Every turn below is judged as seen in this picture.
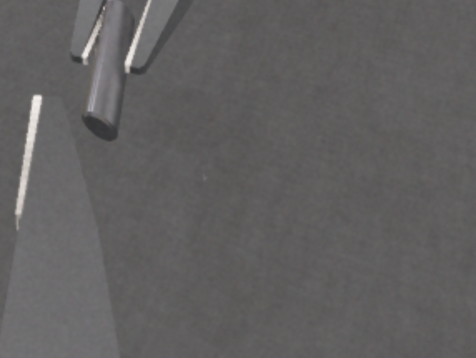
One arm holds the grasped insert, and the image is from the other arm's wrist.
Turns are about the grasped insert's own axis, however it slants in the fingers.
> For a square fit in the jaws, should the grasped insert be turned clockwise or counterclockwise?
Clockwise
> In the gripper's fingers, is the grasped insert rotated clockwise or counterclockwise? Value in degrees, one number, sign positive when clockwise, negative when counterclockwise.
-29
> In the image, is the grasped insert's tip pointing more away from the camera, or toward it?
Toward
